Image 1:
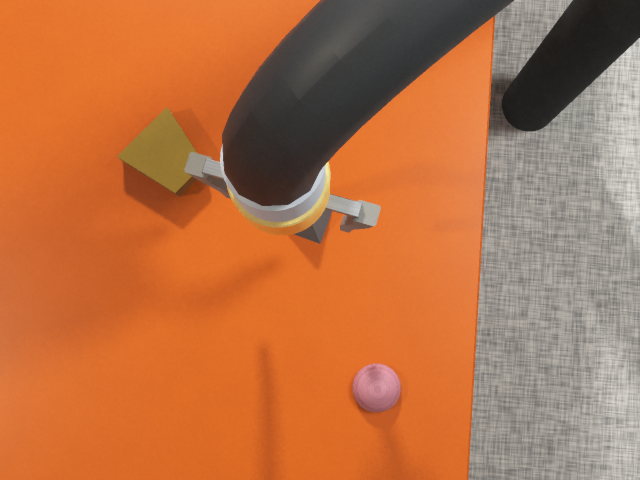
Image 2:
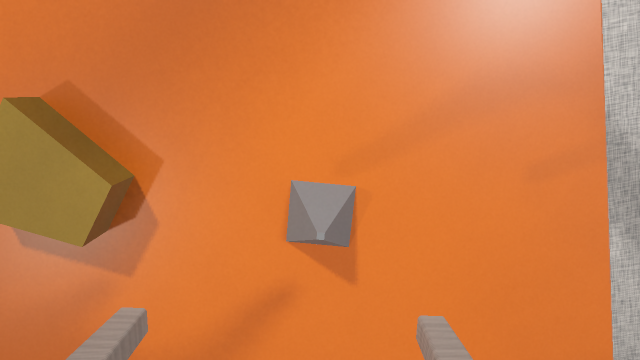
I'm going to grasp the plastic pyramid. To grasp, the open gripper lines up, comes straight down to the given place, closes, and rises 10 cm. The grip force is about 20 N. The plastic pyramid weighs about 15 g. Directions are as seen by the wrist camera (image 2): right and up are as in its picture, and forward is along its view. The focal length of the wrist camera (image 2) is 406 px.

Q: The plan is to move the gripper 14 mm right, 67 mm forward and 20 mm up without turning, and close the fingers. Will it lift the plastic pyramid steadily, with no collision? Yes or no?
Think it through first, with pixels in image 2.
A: Open fingertips: [233, 232] and [412, 237]
Their height above the table: 28 mm
Way in: clear.
The fingers overlap it by 7 mm from their tips.
Width at the pads: 9 mm
Once gripped, the pads press on it about 25° from head-on.
Weight: about 15 g
Center of mass: [320, 219], 1 mm horizontally from the middle of where it's gripped
The pads can hold that.
Answer: Yes
